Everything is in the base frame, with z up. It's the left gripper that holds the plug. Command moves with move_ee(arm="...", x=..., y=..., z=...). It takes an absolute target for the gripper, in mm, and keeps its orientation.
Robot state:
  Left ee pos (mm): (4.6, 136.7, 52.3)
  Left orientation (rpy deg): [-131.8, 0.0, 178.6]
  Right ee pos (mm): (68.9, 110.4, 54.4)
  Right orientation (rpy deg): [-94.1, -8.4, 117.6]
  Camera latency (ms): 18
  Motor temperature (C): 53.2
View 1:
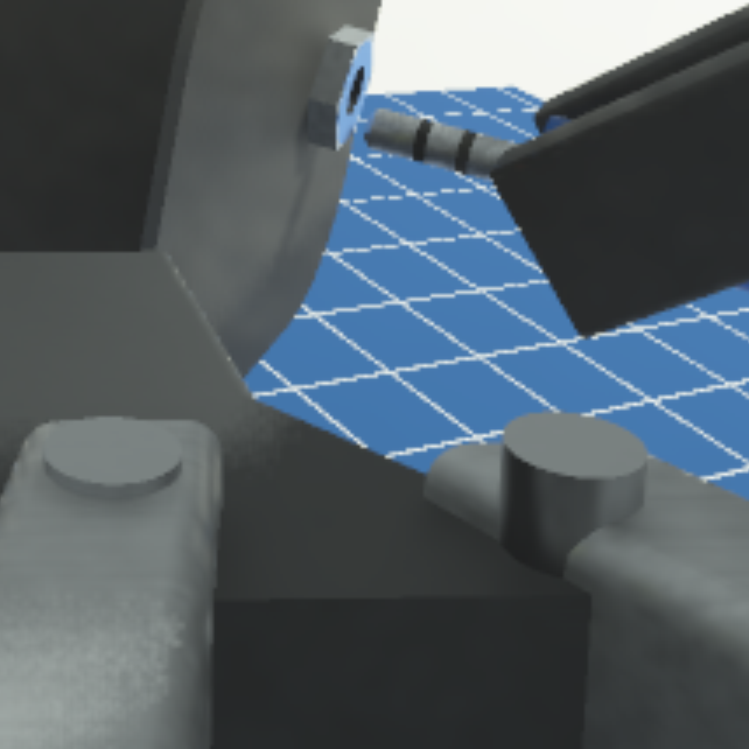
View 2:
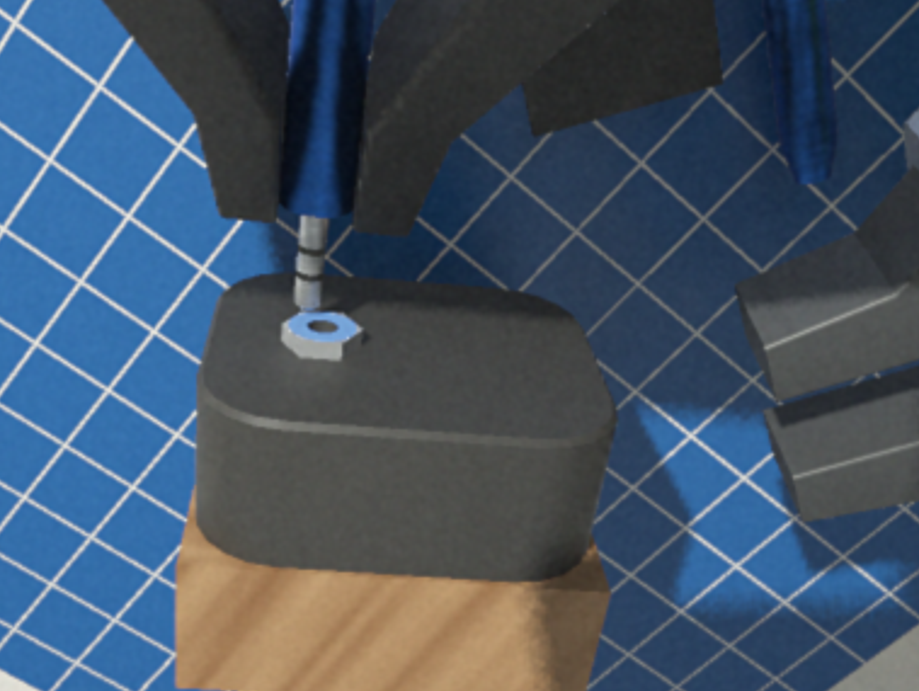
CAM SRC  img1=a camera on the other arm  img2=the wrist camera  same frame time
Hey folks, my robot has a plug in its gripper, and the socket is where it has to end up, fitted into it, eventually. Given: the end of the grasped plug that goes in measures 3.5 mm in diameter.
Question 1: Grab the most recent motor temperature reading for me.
53.2 C
